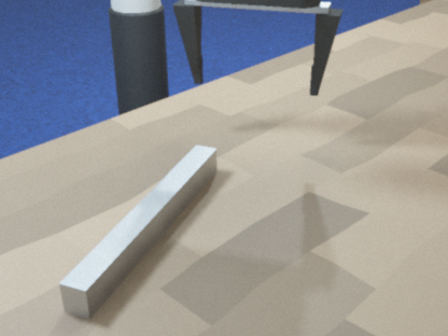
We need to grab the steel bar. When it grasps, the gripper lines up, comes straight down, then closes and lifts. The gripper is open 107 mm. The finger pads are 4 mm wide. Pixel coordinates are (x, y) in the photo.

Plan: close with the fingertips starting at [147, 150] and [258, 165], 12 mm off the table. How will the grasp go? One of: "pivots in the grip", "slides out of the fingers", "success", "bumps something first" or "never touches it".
pivots in the grip
